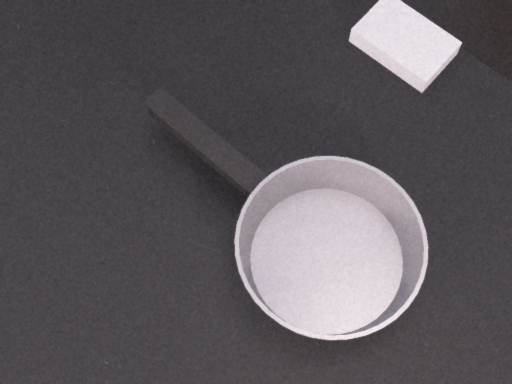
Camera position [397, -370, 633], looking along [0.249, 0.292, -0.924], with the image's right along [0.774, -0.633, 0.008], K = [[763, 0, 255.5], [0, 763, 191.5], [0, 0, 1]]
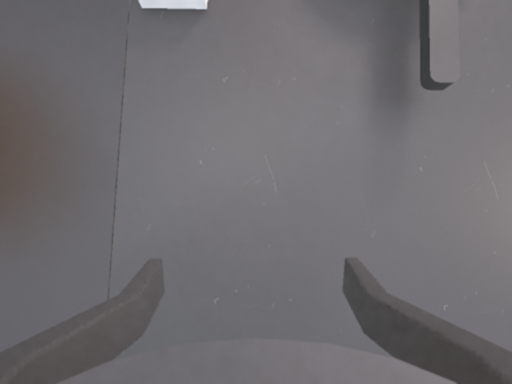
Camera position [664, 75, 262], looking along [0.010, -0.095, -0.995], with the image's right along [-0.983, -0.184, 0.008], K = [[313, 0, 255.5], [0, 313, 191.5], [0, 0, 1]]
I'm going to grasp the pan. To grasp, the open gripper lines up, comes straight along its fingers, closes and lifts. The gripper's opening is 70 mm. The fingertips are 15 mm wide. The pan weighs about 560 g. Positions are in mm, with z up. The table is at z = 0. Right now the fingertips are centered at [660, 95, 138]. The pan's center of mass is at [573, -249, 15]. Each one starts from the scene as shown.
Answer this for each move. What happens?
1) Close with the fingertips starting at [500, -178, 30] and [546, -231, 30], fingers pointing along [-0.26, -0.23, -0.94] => It swings in the fingers, since they grip too far from its center of mass.
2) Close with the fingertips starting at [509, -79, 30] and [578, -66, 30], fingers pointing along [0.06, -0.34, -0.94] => It swings in the fingers, since they grip too far from its center of mass.
